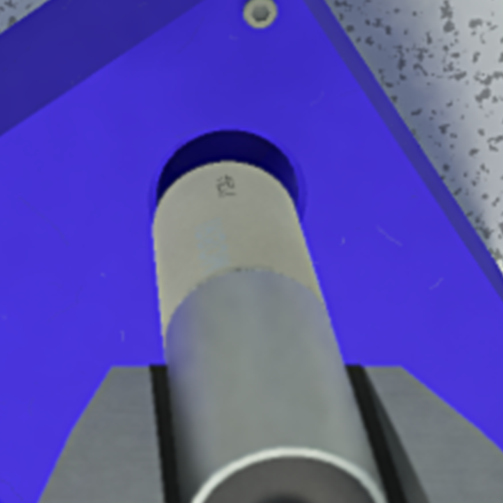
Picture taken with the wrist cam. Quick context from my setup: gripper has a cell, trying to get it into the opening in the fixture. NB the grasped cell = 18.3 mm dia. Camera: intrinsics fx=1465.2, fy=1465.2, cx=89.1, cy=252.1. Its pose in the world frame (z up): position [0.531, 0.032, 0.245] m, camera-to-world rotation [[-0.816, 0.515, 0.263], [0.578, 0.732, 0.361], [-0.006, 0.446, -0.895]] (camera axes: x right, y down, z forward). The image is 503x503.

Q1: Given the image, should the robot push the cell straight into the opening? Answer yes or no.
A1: No. Move the cell 1.1 mm to the right and 6.9 mm away from the viewer. Then slide it straight in.

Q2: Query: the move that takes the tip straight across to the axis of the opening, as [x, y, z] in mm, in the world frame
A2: [1.8, 6.7, 0.0]

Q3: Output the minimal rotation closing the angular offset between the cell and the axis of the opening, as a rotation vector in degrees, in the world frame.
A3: [-1, 1, 0]

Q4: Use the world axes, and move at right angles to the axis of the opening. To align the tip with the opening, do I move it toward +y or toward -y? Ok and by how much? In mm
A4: +y, 6.7 mm
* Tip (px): (224, 227)
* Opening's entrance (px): (227, 199)
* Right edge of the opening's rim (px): (298, 186)
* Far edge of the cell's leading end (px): (236, 290)
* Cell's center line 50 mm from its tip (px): (268, 442)
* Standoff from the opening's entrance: 23.2 mm
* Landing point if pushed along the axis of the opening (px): (212, 157)
